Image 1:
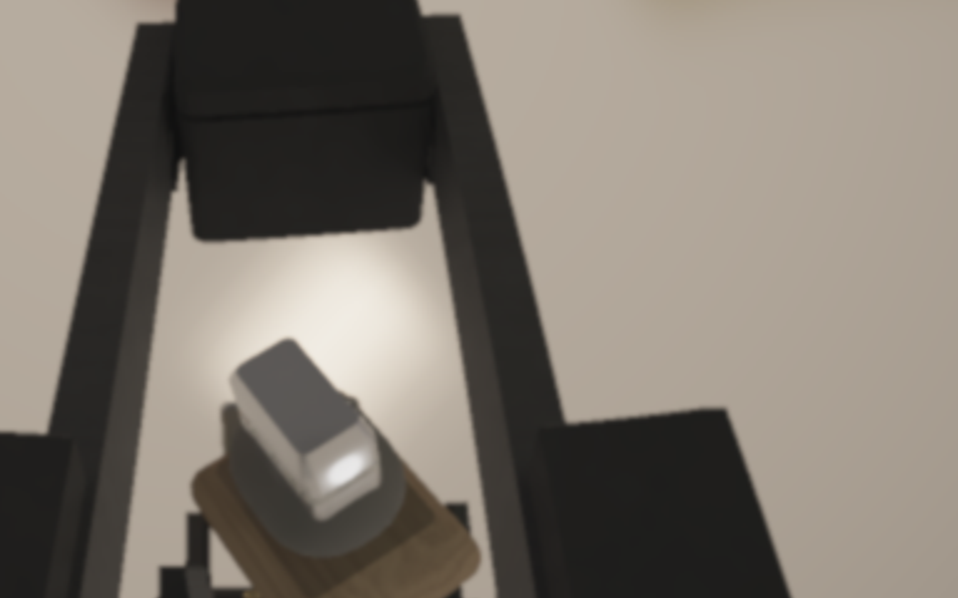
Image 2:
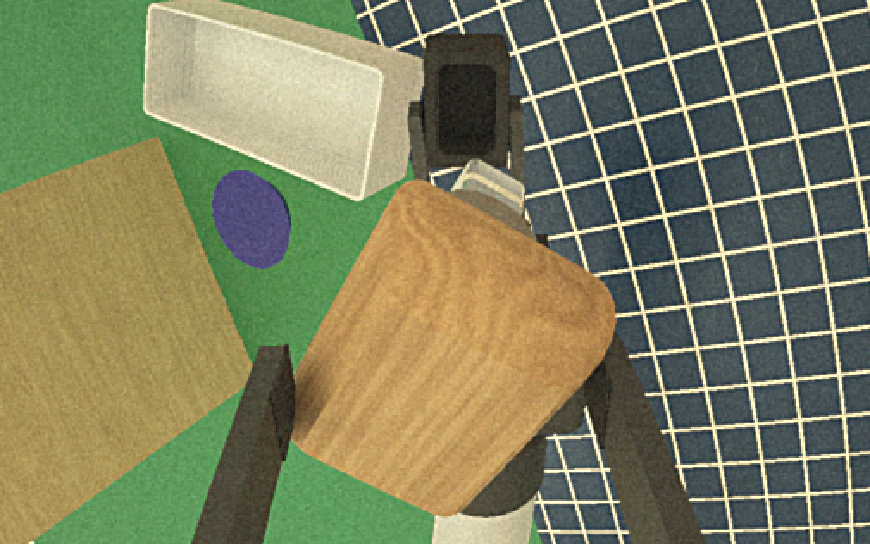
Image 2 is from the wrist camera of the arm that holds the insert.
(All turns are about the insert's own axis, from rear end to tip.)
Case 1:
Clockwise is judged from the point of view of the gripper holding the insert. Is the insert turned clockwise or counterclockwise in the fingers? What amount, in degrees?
Clockwise, 29.9°
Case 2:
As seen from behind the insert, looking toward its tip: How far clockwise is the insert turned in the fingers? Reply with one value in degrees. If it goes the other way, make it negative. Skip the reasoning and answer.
29.9
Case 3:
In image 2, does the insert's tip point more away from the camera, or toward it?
Away
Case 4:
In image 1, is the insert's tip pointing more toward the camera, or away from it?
Toward
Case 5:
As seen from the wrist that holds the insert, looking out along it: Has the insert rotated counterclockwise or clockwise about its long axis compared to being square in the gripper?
Clockwise
